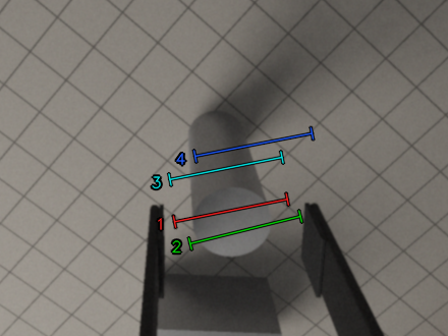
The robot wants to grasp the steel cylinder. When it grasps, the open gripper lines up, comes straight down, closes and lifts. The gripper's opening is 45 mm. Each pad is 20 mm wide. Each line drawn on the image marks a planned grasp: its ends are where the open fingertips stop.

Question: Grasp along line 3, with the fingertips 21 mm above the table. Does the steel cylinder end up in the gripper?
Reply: Yes.
